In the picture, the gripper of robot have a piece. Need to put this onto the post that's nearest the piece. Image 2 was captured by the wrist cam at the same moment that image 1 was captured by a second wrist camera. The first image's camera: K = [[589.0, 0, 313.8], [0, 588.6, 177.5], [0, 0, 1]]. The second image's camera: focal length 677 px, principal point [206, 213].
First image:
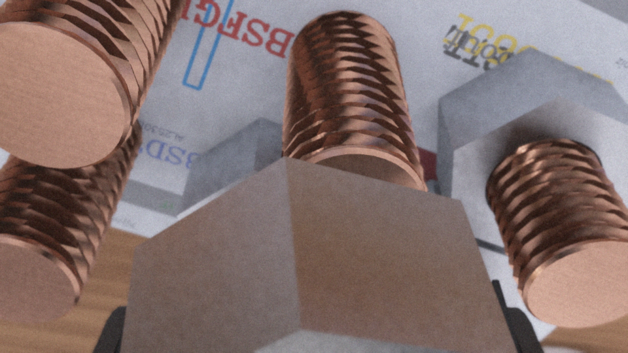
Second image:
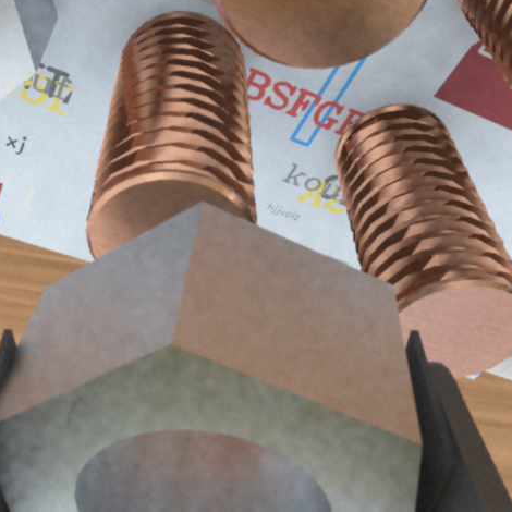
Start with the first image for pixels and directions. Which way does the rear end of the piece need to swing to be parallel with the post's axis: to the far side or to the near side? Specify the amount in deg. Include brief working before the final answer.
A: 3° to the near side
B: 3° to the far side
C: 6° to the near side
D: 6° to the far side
If it were straight, the piece would be seen about 49° from end-on
It's seen about 55° from end-on
Its rear end leans 55 - 49 = 6° to the far side, so its leading end points to the near side
=> C

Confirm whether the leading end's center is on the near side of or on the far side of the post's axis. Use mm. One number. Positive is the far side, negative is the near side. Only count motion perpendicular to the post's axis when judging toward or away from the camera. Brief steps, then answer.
The first image: leading end at [308, 275], post at [352, 209]
The second image: leading end at [221, 356], post at [171, 243]
Let g be the gap along the axis, d the offset away from the first image's camera, and s the offset to the right in the first image
s ≈ -6.5 mm
In the first image it looks 8.2 mm out along the axis: 0.68 g + 0.73 d + 0.04 s = 8.2
In the second image it looks 13.0 mm out along the axis: 0.68 g - 0.73 d + 0.09 s = 13.0
Solving: g = 16.2 mm, d = -3.5 mm
=> -3.5

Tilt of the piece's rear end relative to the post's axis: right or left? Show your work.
Leading end at [308, 275]
10 mm back along its center line: [315, 345]
If it were straight, that would be at [306, 340]
The difference has a component of 8.6 px right
At about 8.46 px/mm, that's 8.6 / 8.46 = 1.0 mm
Its rear end leans asin(1.0 / 10) = 6° that way, so its leading end points left
=> Right
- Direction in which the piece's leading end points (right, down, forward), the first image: [-0.10, -0.71, 0.69]
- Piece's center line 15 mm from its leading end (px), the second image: [207, 465]
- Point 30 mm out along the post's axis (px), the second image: [158, 446]
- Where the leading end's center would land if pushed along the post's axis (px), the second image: [220, 260]
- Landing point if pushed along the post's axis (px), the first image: [309, 193]
